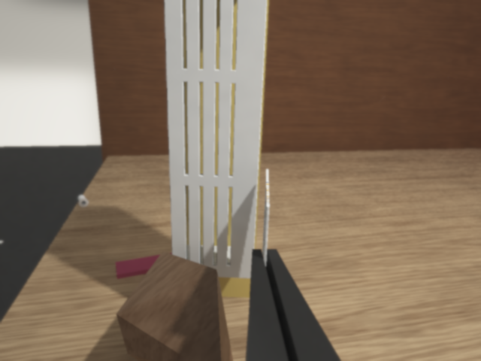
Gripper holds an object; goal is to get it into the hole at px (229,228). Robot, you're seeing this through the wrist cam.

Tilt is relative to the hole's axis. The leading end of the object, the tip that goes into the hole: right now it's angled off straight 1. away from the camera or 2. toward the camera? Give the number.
1

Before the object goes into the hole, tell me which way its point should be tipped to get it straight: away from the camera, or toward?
Toward

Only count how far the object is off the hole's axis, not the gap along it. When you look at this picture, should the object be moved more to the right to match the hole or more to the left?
left

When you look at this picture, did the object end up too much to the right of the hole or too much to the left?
right

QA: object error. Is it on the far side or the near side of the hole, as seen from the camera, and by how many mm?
Near side, 13.5 mm

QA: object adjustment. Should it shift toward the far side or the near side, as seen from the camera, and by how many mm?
Far side, 13.5 mm

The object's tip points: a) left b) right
b

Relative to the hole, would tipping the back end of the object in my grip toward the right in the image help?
Yes

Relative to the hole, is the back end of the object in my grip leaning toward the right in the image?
No
